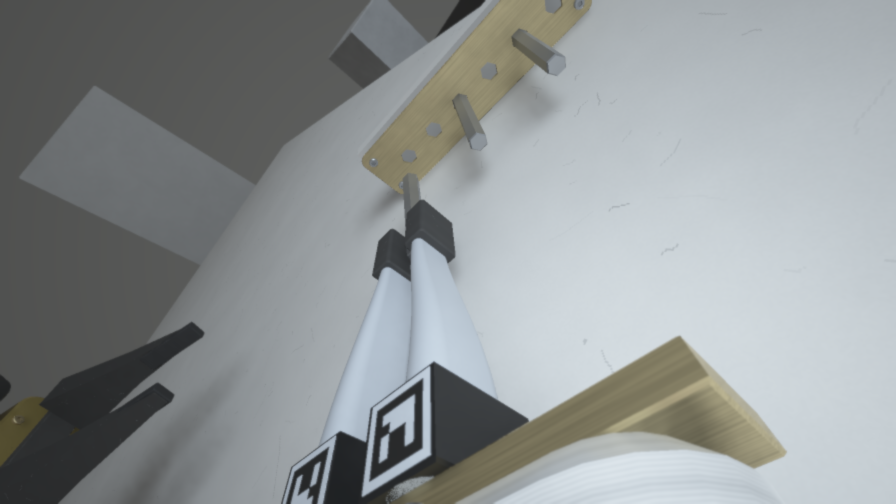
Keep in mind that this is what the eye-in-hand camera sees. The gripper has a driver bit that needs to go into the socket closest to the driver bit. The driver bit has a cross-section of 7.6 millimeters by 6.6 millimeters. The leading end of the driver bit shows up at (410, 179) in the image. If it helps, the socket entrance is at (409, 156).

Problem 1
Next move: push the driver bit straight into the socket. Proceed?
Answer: Yes. It's lined up and straight, so guide it straight in.
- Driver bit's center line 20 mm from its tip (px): (412, 201)
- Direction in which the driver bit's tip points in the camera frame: [-0.12, -0.61, 0.78]
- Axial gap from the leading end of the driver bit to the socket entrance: 25.1 mm
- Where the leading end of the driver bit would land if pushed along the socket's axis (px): (408, 156)
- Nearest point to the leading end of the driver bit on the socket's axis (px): (411, 179)
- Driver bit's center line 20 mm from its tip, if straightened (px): (412, 201)
